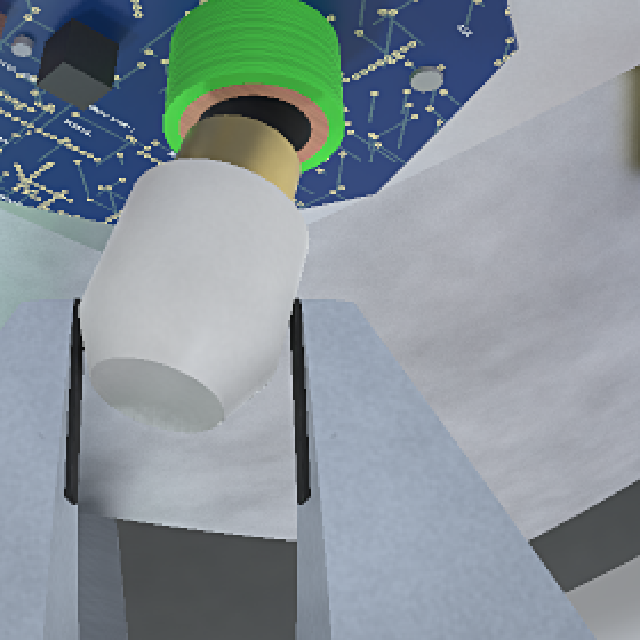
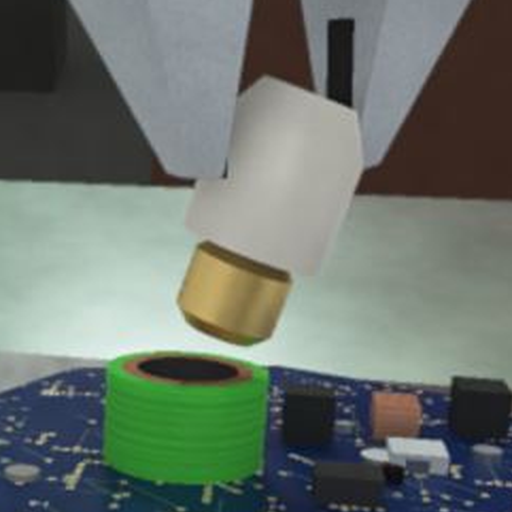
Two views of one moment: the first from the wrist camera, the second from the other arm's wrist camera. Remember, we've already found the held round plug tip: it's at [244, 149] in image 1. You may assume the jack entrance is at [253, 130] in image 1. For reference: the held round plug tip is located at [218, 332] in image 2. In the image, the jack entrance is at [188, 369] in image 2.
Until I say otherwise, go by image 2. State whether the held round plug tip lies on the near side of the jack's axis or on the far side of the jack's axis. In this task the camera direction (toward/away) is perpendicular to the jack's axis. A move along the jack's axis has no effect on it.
Near side
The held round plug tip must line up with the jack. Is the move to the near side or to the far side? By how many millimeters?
3 mm to the far side
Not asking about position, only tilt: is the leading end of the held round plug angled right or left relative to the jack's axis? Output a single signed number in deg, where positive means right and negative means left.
-16.9
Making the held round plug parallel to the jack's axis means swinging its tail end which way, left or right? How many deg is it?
16.9 deg left
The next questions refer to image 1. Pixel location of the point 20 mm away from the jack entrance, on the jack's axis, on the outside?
[251, 255]
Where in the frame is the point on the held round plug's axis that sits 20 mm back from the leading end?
[204, 264]
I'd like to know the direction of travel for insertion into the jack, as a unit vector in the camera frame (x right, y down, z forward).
[0.06, -0.84, 0.54]
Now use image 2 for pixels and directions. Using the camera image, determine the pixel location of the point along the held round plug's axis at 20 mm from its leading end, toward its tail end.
[265, 211]
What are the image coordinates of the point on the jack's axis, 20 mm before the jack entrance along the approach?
[195, 244]
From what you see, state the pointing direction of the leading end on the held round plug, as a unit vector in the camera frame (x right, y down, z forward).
[-0.35, 0.90, 0.26]
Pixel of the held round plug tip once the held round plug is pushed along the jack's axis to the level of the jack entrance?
[215, 375]
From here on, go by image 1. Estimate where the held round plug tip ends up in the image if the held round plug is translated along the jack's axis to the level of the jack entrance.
[245, 107]
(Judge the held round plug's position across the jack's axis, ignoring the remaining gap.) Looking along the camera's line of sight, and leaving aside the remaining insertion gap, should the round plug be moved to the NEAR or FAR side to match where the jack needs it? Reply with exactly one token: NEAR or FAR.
FAR
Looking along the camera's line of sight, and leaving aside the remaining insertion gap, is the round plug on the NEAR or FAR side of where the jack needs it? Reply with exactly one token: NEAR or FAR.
NEAR
